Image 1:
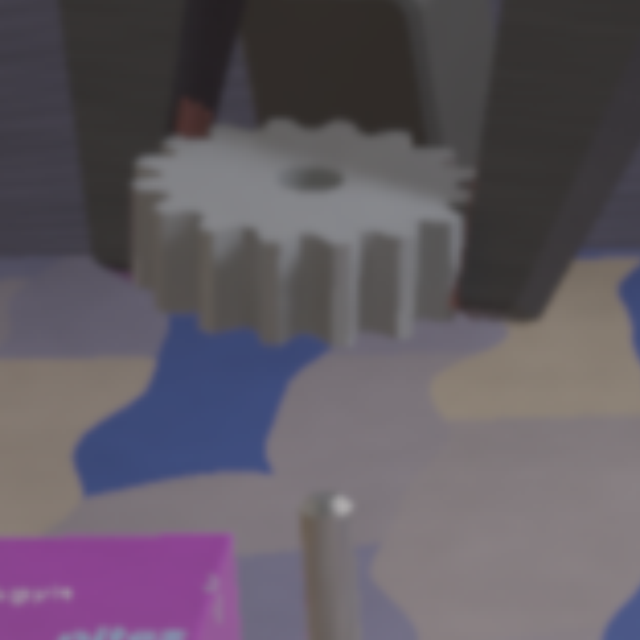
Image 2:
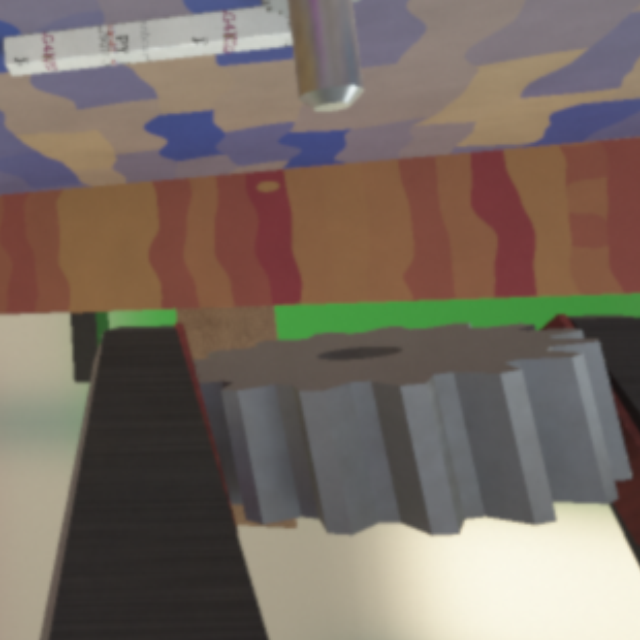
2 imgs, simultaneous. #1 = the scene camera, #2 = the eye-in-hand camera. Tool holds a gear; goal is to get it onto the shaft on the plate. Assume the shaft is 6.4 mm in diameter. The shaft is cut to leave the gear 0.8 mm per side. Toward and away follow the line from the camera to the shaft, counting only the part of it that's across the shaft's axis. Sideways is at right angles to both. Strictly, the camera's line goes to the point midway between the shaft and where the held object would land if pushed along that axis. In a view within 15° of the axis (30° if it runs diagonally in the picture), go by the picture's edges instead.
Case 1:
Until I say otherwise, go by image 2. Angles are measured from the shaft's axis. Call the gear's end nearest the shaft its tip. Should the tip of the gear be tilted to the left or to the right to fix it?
The tip should be tilted to the right.
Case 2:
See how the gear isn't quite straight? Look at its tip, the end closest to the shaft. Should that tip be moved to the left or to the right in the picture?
Right
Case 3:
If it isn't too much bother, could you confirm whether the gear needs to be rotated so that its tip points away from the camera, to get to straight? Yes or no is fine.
Yes
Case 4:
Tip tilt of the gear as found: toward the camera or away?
As found, the tip is tilted 7° toward the camera.
